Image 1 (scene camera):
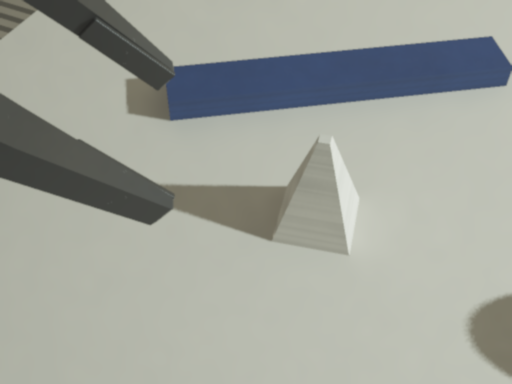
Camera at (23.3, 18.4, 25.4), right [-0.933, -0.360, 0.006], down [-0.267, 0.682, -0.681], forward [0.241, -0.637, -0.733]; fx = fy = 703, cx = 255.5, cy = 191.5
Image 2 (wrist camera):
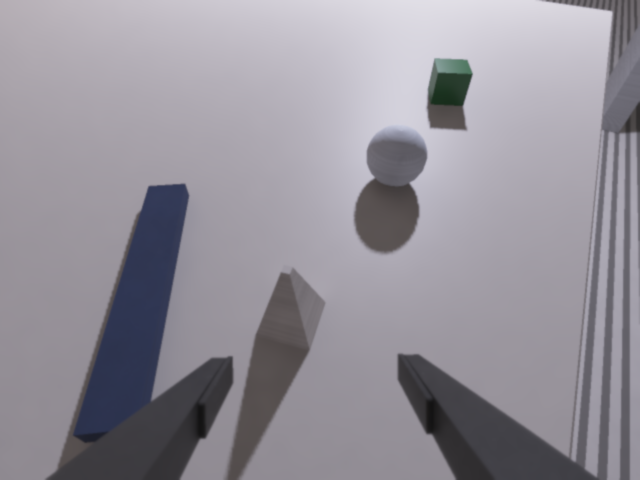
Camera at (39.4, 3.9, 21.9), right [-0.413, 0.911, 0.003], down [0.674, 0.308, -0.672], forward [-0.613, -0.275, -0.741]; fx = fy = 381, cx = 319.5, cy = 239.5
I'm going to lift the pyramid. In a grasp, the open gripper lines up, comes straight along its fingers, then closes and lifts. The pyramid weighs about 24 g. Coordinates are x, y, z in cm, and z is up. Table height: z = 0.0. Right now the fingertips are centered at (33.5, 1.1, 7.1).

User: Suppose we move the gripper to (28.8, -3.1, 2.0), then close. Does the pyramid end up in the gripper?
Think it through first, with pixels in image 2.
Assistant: Open fingertips: (231, 307) and (340, 306)
Their height above the table: 2.0 cm
Way in: clear.
The fingers overlap it by 1.4 cm from their tips.
Width at the pads: 2.7 cm
Once gripped, the pads press on it about 25° from head-on.
Weight: about 24 g
Center of mass: (290, 305)
The pads can hold that.
Answer: Yes.
